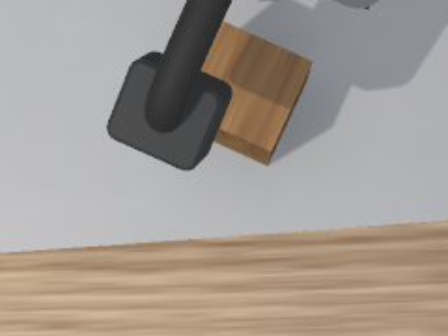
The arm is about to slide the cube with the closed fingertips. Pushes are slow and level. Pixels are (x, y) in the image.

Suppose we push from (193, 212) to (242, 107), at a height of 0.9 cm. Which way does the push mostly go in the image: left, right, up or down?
up

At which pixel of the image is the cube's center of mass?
(245, 95)

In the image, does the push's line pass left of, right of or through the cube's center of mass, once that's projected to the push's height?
Through it

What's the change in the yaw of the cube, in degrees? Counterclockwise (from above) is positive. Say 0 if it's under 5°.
0
